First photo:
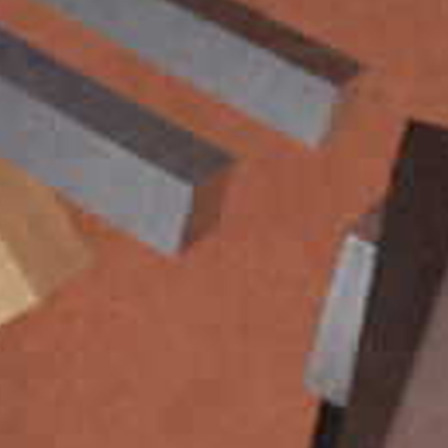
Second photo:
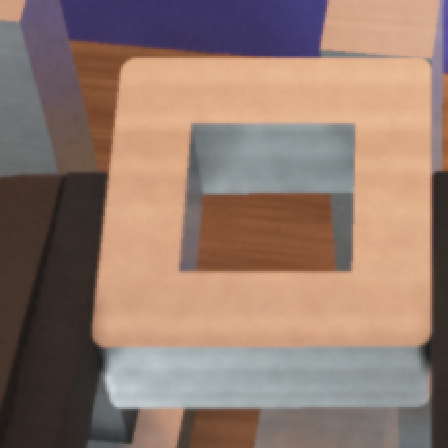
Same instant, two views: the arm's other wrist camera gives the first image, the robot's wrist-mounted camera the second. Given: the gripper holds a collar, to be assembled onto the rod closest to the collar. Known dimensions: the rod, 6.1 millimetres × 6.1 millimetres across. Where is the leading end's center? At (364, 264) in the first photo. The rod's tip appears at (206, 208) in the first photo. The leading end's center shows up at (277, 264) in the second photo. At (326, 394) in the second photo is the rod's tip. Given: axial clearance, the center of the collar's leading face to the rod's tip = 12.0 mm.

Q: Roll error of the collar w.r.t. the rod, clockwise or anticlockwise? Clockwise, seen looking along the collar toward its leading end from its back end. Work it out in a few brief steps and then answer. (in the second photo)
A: Across its leading end, its midline runs from (122, 264) to (431, 263)
Matched to the rod, that would run from (125, 249) to (430, 278)
So it's rolled about 6° anticlockwise
Answer: Anticlockwise
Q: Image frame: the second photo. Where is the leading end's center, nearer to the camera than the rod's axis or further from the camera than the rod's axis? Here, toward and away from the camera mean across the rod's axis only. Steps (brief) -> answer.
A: The second photo: leading end at (277, 264), rod at (326, 394)
The first photo: leading end at (364, 264), rod at (206, 208)
Let g be the gap along the axis, d the offset away from the second photo's camera, and s the offset to the right in the second photo
s ≈ -1.7 mm
In the second photo it looks 5.7 mm out along the axis: 0.41 g + 0.91 d + 0.02 s = 5.7
In the first photo it looks 11.1 mm out along the axis: 0.95 g + 0.22 d + 0.24 s = 11.1
Solving: g = 11.9 mm, d = 0.9 mm
Answer: Further
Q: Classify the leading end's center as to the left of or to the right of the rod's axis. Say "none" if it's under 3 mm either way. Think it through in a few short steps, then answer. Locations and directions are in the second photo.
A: Leading end at (277, 264), rod at (326, 394)
Gap along the axis ≈ 12.0 mm
Pushed straight on, it lands at (290, 381)
Its miss has a component of 34.8 px to the left
Scale that way ≈ 20.82 px/mm
Offset = 34.8 / 20.82 = 1.7 mm
Answer: none
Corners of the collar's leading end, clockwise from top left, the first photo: (431, 141), (383, 287), (296, 388), (341, 234)
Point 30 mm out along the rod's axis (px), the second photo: (298, 52)
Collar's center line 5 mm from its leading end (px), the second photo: (270, 208)
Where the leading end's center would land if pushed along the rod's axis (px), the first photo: (215, 184)
